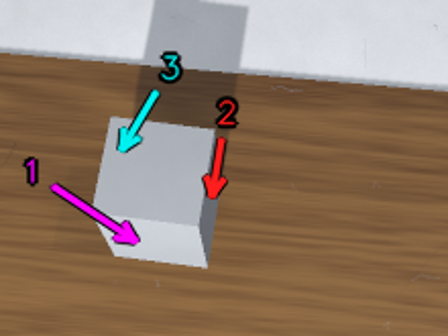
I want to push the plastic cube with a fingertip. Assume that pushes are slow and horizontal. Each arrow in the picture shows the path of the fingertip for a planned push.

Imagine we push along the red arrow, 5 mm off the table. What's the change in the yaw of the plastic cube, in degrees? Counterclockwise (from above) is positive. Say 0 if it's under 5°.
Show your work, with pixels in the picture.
The push goes from (221, 140) to (212, 195).
In the picture, it goes mostly down.
The center of mass is at (161, 196). Projected to the push's height, it's at (167, 213).
The push's line passes right of the center of mass.
Pushing down, right of the center of mass, turns it clockwise.
Answer: -24
